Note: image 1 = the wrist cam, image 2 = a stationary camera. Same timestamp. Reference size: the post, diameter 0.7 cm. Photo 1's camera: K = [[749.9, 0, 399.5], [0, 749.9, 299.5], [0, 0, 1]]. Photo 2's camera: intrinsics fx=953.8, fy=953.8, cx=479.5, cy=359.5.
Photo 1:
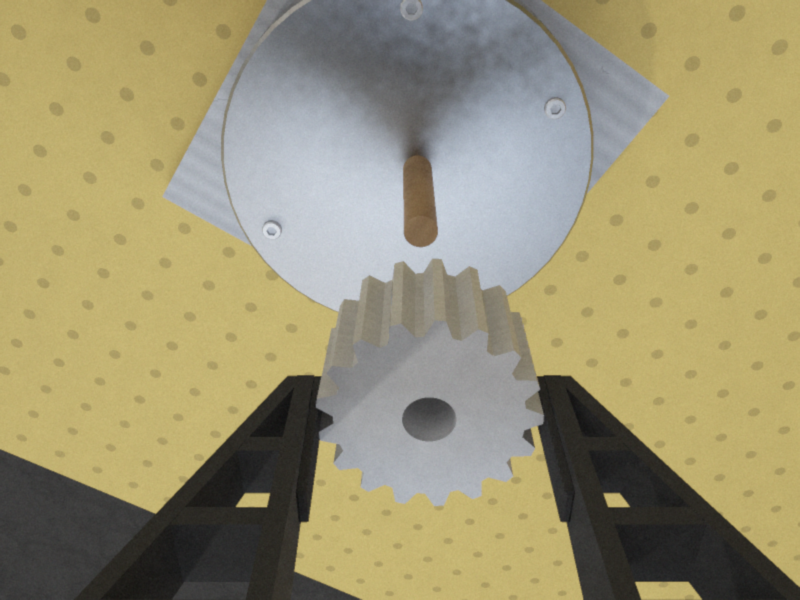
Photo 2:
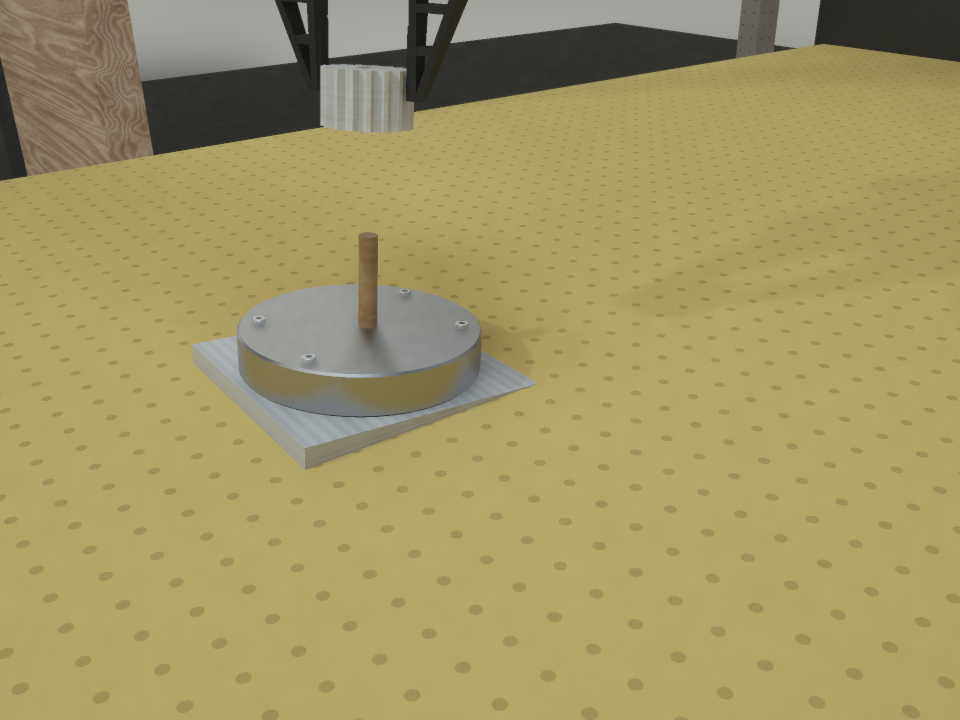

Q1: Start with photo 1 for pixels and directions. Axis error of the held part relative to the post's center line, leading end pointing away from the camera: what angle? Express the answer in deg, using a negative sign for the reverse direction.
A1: +3
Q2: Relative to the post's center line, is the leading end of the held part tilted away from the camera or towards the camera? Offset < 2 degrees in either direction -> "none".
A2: Away
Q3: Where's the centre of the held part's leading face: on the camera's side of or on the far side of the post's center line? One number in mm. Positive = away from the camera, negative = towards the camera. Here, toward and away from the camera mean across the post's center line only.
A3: +1.8
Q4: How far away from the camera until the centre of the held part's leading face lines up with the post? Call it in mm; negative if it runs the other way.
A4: -1.8
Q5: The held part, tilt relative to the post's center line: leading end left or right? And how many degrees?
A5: 1 degree right
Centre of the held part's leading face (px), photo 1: (427, 347)
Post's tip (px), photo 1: (420, 231)
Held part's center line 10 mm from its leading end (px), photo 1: (428, 382)
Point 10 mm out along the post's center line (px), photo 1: (422, 254)
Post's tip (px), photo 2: (368, 235)
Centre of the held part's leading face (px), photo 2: (367, 126)
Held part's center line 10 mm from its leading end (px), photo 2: (367, 96)
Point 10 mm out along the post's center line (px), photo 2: (368, 207)
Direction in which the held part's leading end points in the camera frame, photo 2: [-0.06, 0.94, 0.35]
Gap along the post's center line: 38.4 mm
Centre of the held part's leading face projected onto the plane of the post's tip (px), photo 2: (366, 236)
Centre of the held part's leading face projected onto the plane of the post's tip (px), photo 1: (421, 239)
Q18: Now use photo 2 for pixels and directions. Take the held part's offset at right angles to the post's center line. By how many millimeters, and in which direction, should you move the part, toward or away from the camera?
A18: 1.7 mm away from the camera
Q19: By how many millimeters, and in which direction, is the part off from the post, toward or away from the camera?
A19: 1.7 mm toward the camera
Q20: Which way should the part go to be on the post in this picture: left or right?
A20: right
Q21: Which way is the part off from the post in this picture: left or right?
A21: left
